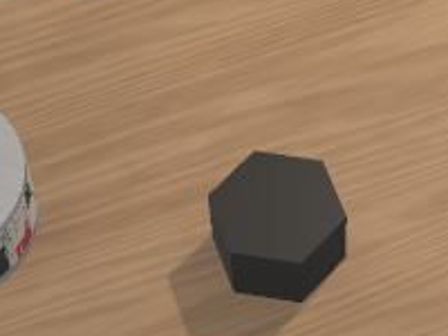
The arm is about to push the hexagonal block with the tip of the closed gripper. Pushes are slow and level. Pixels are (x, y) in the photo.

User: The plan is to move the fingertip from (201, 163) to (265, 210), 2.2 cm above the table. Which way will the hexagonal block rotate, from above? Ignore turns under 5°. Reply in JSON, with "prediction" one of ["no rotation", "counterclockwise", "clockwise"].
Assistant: {"prediction": "no rotation"}
